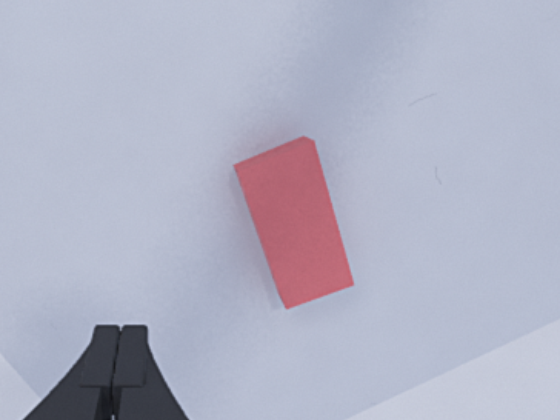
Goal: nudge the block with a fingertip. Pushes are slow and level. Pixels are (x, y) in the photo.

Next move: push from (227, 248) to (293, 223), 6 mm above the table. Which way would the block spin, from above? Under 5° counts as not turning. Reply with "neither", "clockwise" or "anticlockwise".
neither

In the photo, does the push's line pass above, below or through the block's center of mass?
Through it

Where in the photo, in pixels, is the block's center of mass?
(294, 225)

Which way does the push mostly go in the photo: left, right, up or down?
right
